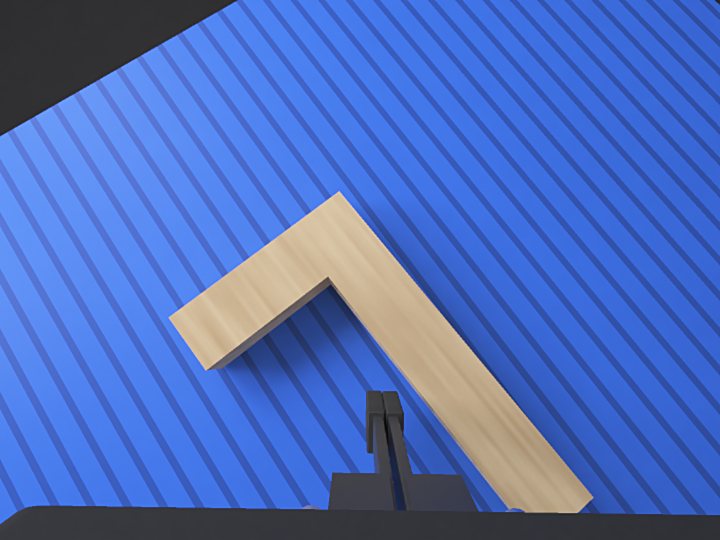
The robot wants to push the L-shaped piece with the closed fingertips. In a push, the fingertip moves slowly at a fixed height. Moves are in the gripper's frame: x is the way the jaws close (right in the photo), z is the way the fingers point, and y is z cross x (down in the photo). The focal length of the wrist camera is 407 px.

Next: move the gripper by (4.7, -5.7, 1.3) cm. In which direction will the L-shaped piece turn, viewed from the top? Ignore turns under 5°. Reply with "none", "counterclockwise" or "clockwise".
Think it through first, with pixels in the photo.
The push goes from (381, 408) to (499, 260).
In the photo, it goes mostly up.
The center of mass is at (378, 338).
The push's line passes right of the center of mass.
Pushing up, right of the center of mass, turns it counterclockwise.
Answer: counterclockwise
